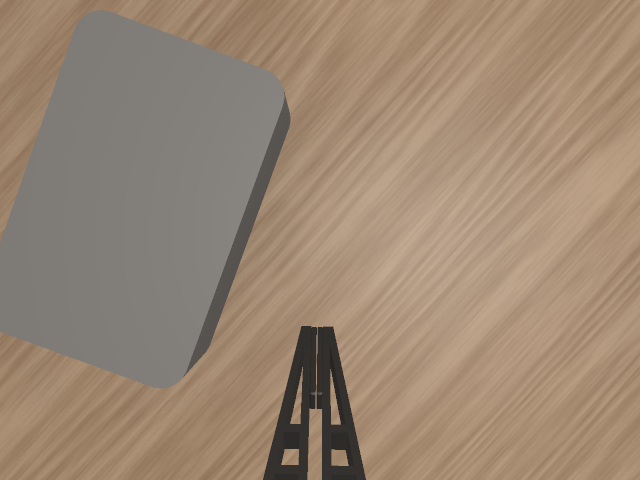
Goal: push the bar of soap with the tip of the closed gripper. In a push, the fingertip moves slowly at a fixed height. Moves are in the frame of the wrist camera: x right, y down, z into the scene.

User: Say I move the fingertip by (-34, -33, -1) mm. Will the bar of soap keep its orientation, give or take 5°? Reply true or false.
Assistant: false
